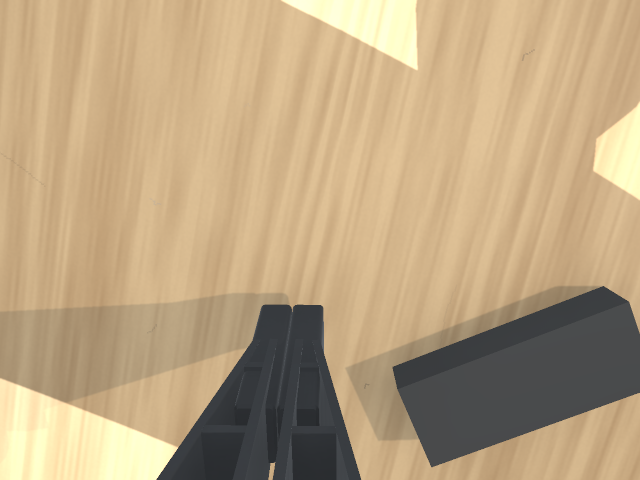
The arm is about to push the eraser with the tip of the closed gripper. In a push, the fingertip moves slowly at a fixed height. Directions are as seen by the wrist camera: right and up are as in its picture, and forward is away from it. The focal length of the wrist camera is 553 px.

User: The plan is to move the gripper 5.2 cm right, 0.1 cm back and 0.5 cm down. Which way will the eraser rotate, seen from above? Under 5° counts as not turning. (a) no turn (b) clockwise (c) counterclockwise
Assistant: a
